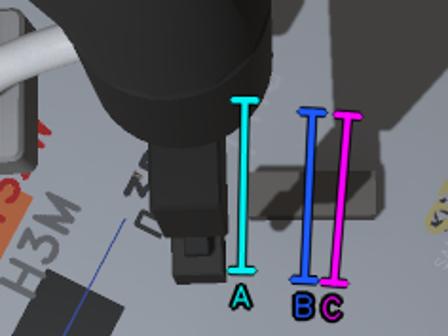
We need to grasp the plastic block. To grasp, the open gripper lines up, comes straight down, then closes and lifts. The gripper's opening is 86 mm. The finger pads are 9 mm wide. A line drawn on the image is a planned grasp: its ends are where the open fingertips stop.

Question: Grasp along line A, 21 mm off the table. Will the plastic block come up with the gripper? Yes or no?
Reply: No
